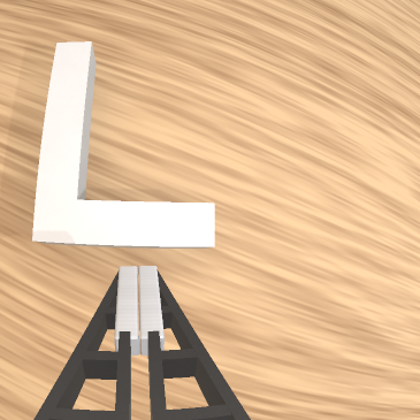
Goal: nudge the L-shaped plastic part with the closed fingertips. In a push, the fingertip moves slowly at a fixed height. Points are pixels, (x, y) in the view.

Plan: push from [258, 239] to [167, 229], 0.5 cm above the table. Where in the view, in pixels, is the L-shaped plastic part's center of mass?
[93, 169]

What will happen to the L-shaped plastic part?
It slides, and turns clockwise by about 10° (seen from above).
